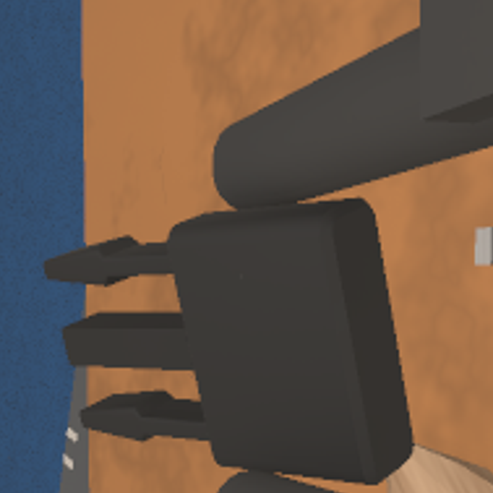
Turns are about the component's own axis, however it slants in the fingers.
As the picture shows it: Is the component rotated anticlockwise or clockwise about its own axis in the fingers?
anticlockwise

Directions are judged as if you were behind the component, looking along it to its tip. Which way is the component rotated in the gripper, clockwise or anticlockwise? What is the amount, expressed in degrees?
anticlockwise, 19 deg
